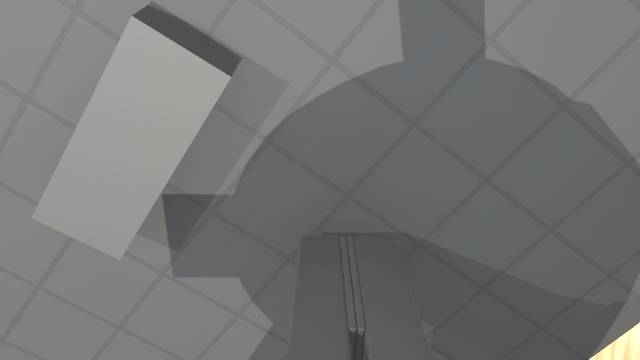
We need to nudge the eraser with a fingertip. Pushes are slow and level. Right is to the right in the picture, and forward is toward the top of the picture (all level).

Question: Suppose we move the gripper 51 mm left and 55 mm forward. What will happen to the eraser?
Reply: It slides, and turns counterclockwise by about 55° (seen from above).
